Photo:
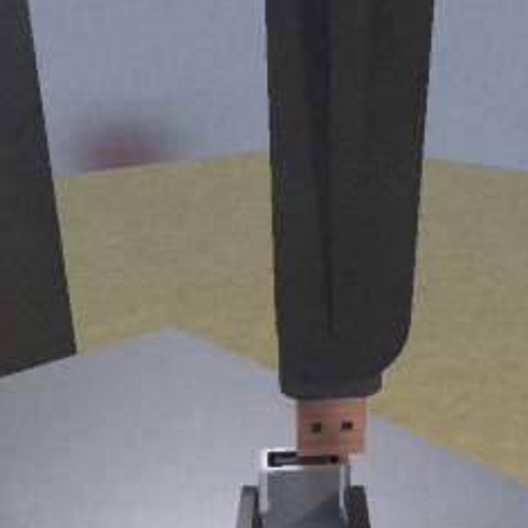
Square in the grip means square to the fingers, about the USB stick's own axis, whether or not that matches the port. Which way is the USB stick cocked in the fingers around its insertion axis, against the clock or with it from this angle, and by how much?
Against the clock, 8.3°
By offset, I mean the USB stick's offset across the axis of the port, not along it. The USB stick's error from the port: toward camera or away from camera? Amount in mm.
Away from camera, 2.4 mm.
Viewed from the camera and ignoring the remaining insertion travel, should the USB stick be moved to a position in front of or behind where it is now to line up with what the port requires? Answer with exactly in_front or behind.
in_front
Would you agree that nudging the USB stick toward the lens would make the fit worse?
No
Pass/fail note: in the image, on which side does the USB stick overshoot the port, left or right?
Right
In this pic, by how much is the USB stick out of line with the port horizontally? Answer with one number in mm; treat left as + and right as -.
-4.7 mm
